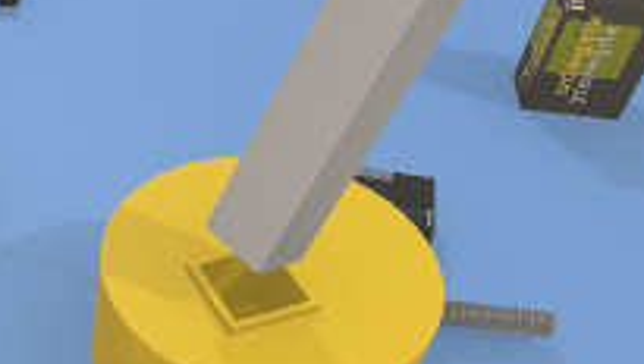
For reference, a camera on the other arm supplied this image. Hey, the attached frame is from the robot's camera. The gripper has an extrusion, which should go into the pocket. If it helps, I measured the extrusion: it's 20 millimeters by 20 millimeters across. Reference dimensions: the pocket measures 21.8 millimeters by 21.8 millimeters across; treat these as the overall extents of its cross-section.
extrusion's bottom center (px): (254,241)
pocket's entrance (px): (253,282)
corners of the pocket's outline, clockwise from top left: (197,265), (269,246), (310,300), (235,321)
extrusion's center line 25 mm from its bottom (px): (302,158)
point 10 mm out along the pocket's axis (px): (260,253)
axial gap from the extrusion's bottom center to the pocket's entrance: 11.5 mm
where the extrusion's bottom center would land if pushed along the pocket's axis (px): (245,275)
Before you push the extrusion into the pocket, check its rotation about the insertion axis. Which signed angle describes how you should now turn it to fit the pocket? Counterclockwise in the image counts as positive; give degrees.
-18°
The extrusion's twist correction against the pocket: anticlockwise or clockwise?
The twist correction is clockwise.
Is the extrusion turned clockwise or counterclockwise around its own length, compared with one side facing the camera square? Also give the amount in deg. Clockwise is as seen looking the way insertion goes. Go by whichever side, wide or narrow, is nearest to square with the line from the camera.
25° clockwise
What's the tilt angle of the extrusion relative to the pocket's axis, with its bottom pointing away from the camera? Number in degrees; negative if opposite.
-11
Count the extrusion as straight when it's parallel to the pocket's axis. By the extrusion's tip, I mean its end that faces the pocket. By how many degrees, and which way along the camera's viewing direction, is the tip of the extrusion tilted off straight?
11° toward the camera
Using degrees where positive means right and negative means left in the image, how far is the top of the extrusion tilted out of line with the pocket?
14°
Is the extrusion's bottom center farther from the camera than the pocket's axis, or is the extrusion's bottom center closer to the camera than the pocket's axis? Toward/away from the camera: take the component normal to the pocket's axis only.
farther
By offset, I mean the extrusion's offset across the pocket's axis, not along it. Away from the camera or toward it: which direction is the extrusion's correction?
Toward the camera.
